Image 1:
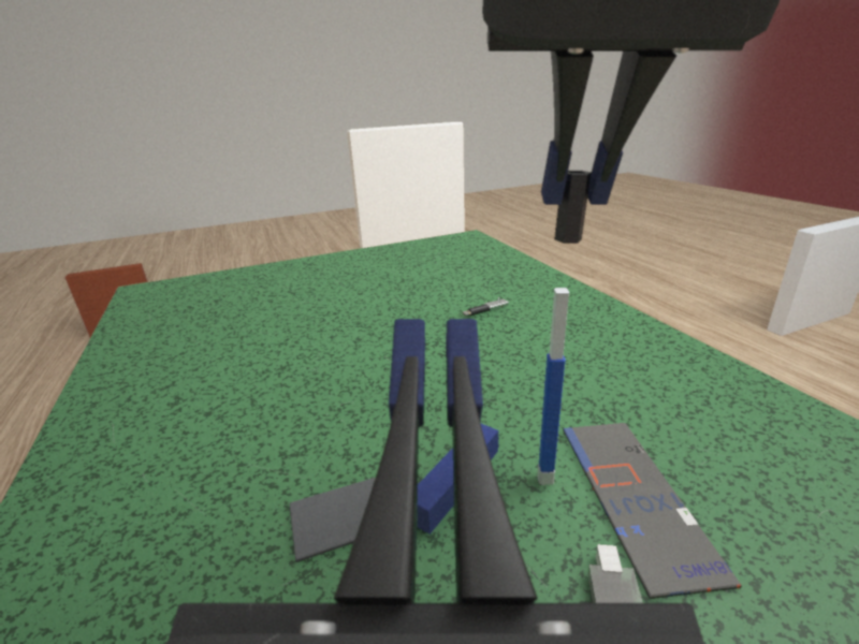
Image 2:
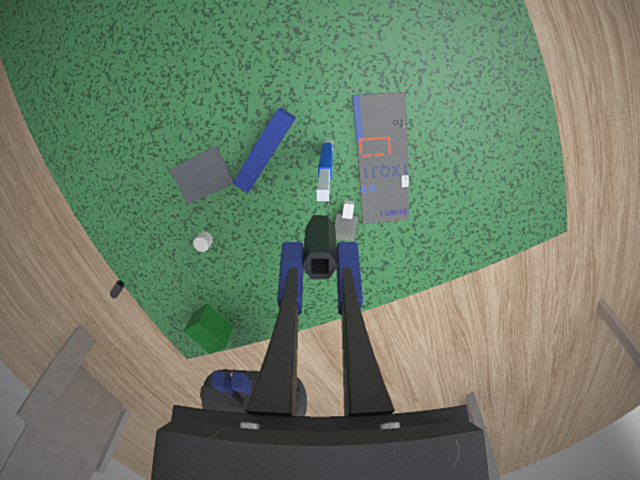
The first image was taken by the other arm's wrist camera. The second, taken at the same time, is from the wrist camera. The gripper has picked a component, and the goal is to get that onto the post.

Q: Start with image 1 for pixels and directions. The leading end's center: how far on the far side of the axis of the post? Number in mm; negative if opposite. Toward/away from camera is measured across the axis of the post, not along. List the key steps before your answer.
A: Image 1: leading end at [567, 240], post at [561, 290]
Image 2: leading end at [320, 226], post at [322, 195]
Let g be the gap along the axis, d the offset away from image 1's camera, and s the offset to the right in image 1
s ≈ 0.9 mm
In image 1 it looks 24.5 mm out along the axis: 0.92 g + 0.38 d = 24.5
In image 2 it looks 14.1 mm out along the axis: 0.35 g - 0.92 d + 0.15 s = 14.1
Solving: g = 28.4 mm, d = -4.4 mm
=> -4.4

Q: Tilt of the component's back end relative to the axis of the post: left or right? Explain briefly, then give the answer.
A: Leading end at [567, 240]
30 mm back along its center line: [575, 176]
If it were straight, that would be at [573, 176]
The difference has a component of 2.5 px right
At about 2.28 px/mm, that's 2.5 / 2.28 = 1.1 mm
Its back end leans asin(1.1 / 30) = 2° that way, so its leading end points left
=> right

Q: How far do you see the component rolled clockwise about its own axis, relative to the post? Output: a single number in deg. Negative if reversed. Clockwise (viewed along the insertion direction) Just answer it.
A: 1
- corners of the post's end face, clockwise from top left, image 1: [554, 288], [566, 288], [569, 292], [556, 293]
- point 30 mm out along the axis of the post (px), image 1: [566, 234]
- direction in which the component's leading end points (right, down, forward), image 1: [0.01, 0.90, 0.45]
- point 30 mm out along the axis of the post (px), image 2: [320, 219]
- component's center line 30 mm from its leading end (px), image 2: [319, 263]
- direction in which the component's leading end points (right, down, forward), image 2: [0.01, -0.49, 0.87]
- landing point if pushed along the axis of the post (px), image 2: [322, 203]
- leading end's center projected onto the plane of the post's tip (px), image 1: [563, 293]
